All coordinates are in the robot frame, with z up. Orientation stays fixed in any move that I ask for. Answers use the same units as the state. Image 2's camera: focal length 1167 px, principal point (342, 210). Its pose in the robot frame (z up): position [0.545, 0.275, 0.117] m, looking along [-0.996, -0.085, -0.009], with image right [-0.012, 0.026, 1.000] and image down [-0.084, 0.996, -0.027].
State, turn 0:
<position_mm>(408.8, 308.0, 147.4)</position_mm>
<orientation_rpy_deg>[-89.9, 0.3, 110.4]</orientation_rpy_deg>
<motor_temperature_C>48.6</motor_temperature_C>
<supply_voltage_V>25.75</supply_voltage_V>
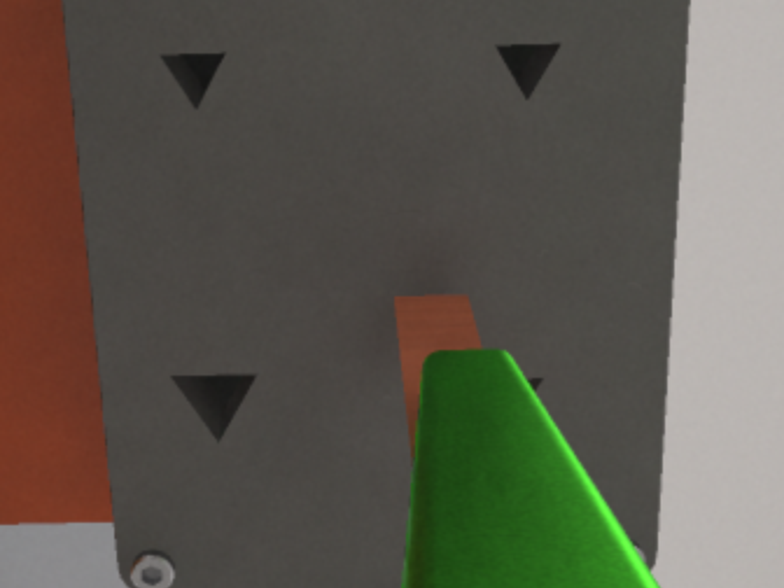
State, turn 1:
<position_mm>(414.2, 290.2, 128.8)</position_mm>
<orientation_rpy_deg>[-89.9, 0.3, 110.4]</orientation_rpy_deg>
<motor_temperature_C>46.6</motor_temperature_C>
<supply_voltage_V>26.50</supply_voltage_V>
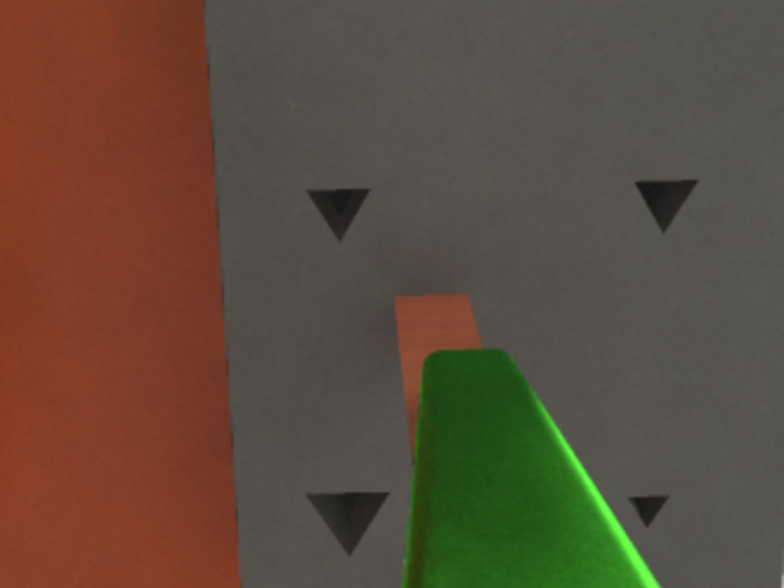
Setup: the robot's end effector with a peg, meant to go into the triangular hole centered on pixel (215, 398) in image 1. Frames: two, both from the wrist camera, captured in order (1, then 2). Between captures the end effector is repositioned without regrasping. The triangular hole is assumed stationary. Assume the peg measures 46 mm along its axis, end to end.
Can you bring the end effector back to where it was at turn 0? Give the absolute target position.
(408.8, 308.0, 147.4)

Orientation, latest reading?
[-89.9, 0.3, 110.4]

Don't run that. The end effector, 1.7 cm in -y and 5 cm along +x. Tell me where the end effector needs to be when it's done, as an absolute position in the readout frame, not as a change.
(464.2, 273.2, 128.8)
